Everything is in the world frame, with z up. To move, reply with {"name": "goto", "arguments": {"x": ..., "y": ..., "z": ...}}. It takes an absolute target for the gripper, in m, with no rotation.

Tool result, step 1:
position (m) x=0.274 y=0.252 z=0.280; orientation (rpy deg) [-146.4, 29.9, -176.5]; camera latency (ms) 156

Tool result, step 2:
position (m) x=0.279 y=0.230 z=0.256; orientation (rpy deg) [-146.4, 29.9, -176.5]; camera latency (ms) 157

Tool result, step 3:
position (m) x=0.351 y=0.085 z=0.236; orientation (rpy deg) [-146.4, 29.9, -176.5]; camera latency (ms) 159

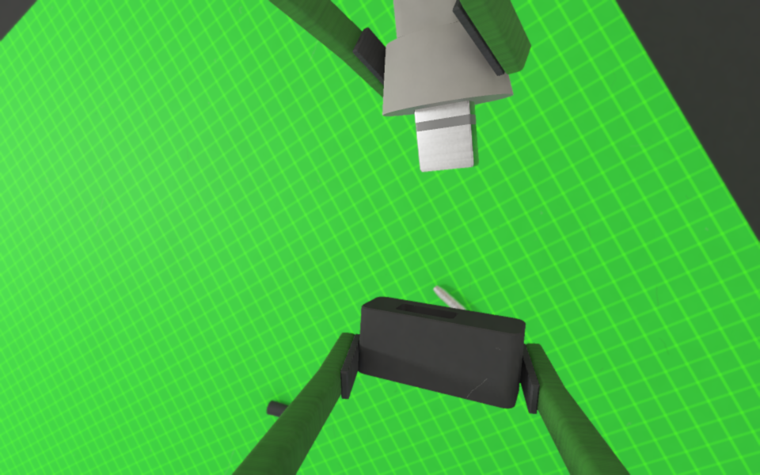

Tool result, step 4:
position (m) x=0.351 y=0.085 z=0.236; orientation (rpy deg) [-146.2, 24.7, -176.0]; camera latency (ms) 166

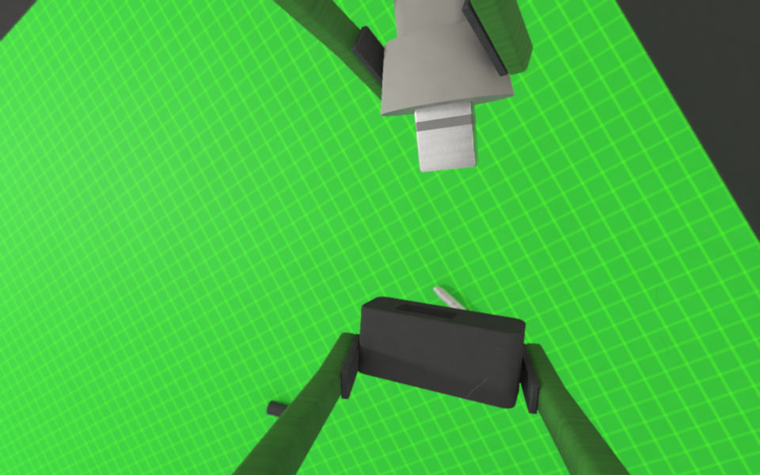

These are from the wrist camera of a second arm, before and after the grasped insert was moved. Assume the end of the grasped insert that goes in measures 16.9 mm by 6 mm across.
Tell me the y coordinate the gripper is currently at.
0.085

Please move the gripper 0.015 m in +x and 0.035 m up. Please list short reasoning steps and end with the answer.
Now at x=0.351 y=0.085 z=0.236
Move by x=0.015 y=0.000 z=0.035
x: 0.351 + 0.015 = 0.366
y: 0.085 + 0.000 = 0.085
z: 0.236 + 0.035 = 0.271
=> {"name": "goto", "arguments": {"x": 0.366, "y": 0.085, "z": 0.271}}

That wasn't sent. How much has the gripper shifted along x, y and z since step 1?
x=0.077 y=-0.167 z=-0.044
